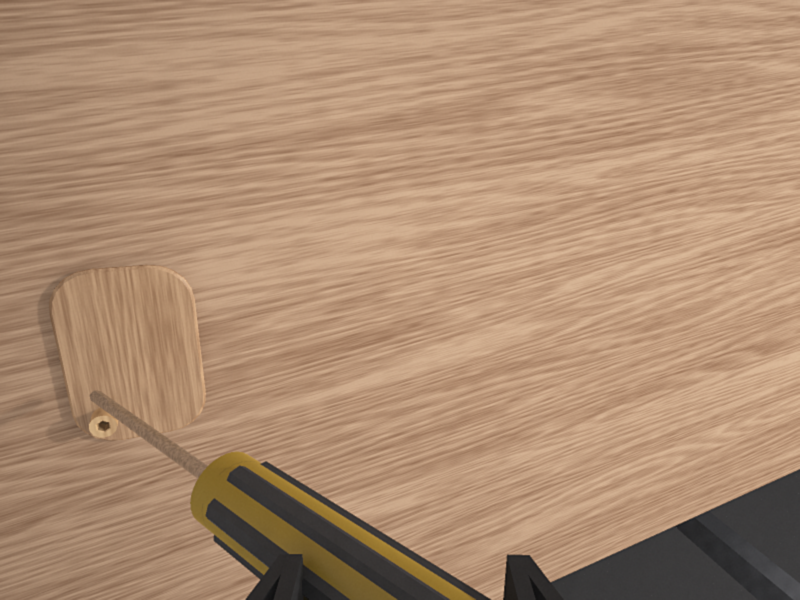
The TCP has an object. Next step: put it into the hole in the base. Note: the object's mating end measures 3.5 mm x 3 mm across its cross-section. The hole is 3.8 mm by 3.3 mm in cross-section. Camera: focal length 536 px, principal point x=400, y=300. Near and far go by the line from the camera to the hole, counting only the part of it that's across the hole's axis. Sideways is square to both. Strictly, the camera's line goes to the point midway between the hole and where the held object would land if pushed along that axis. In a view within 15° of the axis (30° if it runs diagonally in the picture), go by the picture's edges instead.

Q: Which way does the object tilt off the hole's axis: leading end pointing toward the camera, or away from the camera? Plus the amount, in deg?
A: Away, 13 degrees

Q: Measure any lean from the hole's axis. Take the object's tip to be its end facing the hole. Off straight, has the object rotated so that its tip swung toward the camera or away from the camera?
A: Away from the camera

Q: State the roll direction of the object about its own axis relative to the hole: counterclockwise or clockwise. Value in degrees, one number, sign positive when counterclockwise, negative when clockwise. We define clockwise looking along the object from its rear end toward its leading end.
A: +1

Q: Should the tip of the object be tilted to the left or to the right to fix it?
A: The tip should be tilted to the right.

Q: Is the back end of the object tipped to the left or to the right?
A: right

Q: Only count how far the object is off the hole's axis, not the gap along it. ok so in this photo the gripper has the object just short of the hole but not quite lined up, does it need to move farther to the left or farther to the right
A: farther to the right

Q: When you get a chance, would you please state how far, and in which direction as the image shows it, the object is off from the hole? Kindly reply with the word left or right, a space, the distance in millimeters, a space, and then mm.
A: left 4.1 mm

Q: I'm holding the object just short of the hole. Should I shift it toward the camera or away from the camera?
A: I should shift it away from the camera.

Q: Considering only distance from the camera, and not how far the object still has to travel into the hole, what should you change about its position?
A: Move it farther from the camera
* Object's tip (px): x=95, y=395
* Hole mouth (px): x=103, y=426
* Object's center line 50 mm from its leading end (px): x=187, y=461
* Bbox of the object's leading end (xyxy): [89, 390, 100, 400]
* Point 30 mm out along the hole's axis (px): x=89, y=490
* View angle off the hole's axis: 32 degrees
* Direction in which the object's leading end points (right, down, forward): [-0.78, -0.21, 0.59]
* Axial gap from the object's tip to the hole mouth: 3.1 mm
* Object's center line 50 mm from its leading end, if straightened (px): x=63, y=512
